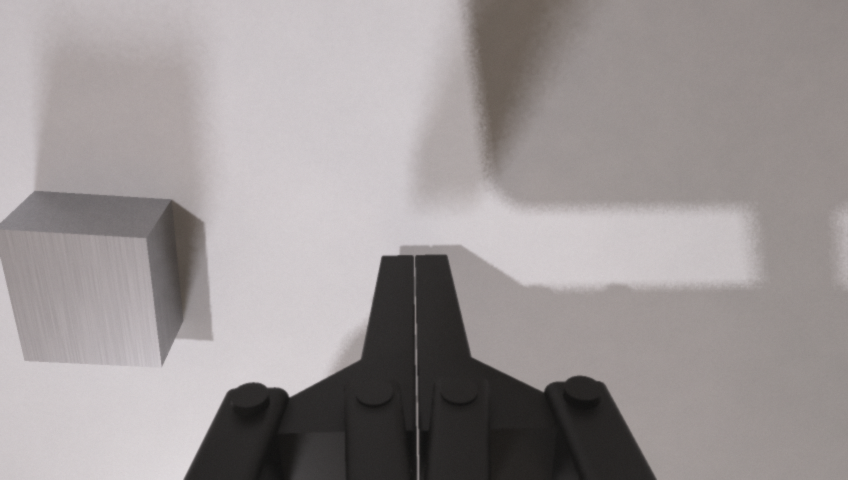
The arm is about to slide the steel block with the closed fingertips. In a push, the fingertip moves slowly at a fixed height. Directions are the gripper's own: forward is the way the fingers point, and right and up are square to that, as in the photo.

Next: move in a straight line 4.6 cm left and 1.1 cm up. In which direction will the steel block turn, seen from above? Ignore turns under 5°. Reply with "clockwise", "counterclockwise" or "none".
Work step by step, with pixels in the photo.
The push goes from (414, 280) to (136, 229).
In the photo, it goes mostly left.
The center of mass is at (98, 279).
The push's line passes above the center of mass.
Pushing left, above the center of mass, turns it counterclockwise.
Answer: counterclockwise
